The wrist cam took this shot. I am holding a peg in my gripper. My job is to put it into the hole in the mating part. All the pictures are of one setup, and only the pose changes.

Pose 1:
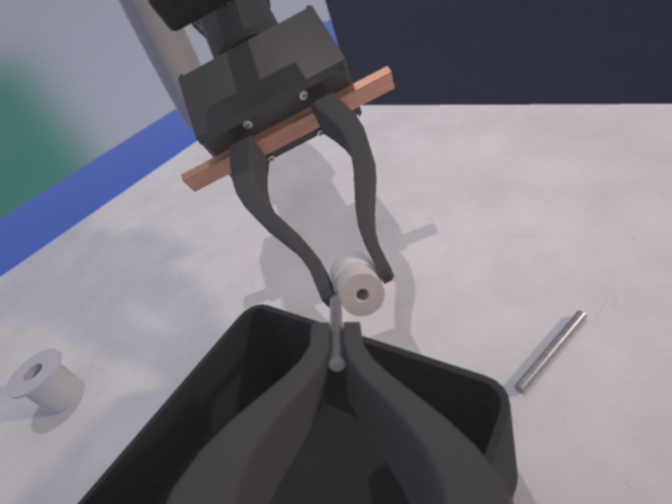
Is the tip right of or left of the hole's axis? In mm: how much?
left, 11.2 mm

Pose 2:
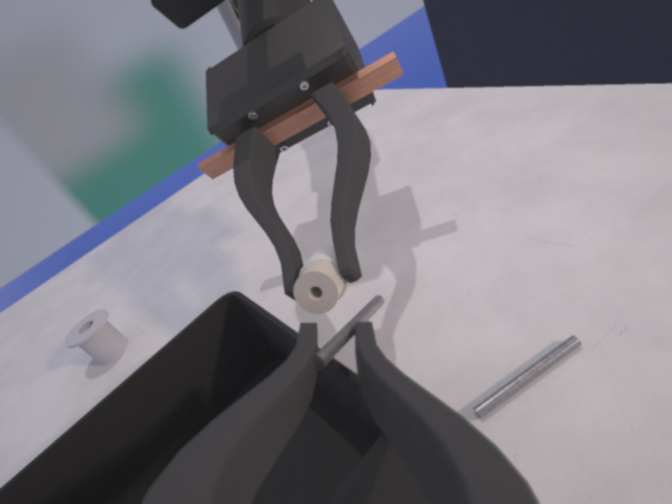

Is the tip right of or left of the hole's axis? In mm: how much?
right, 25.2 mm

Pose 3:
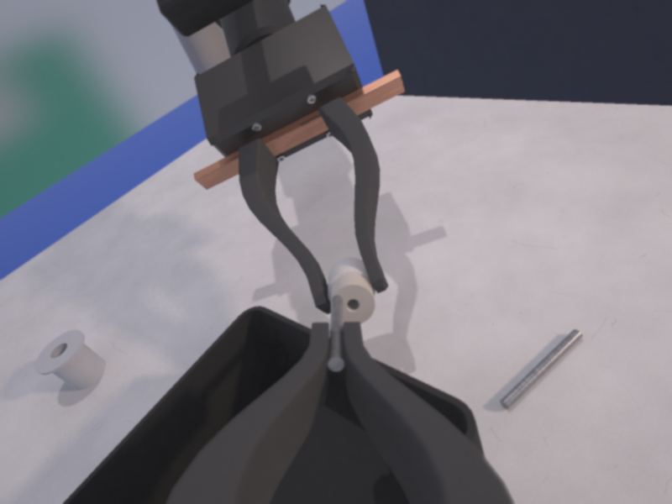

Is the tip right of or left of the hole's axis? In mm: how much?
left, 6.5 mm

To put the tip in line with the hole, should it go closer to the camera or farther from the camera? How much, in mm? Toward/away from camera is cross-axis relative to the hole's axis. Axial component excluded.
farther, 6.2 mm

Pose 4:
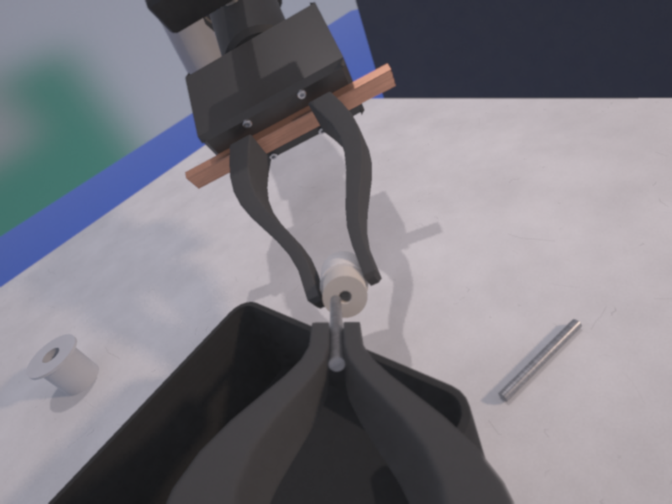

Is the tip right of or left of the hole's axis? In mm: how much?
left, 4.0 mm

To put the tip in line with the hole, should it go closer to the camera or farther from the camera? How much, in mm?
farther, 0.7 mm

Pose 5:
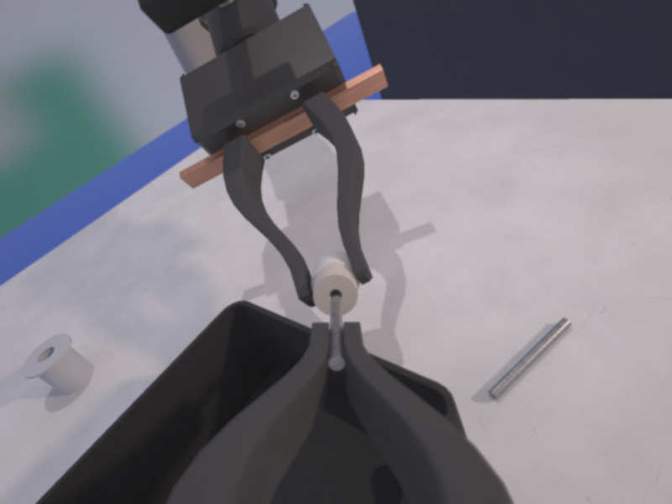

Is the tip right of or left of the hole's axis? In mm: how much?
right, 0.1 mm

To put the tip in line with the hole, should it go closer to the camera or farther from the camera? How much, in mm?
farther, 0.1 mm

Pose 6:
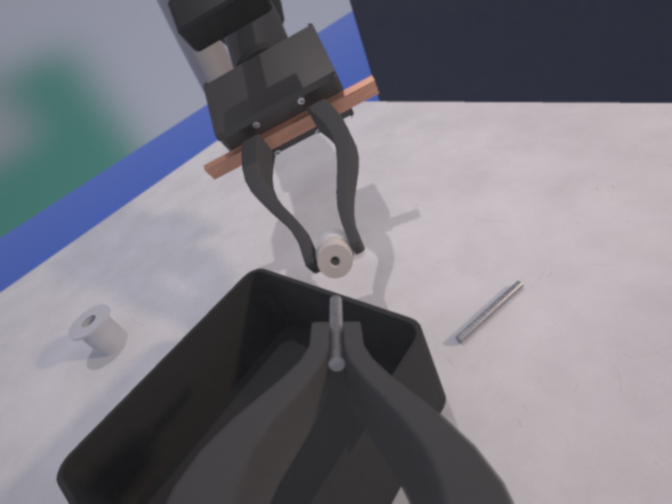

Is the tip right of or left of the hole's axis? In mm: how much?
0.0 mm

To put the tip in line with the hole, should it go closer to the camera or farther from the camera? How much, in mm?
0.0 mm

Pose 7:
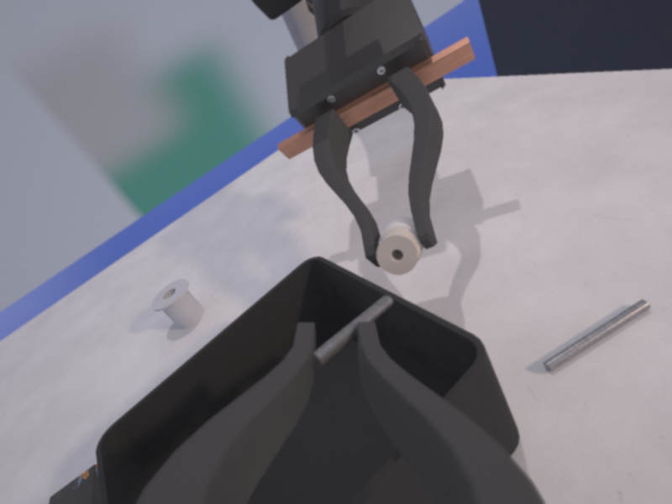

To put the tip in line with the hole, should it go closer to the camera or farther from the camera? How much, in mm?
closer, 9.3 mm

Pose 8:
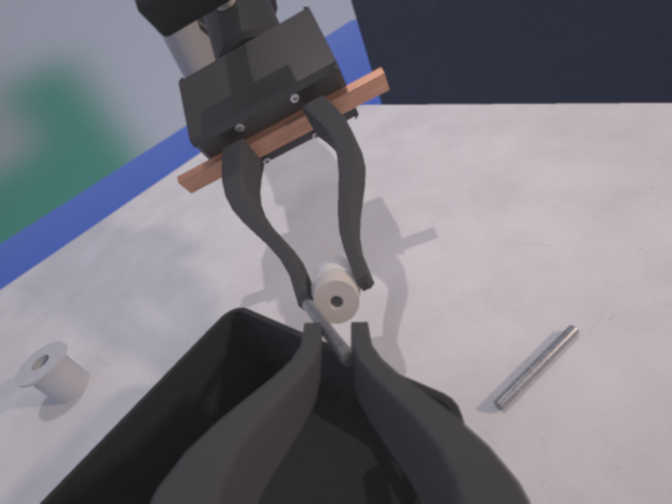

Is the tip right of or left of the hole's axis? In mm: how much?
left, 11.6 mm

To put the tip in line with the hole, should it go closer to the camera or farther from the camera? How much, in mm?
closer, 1.0 mm
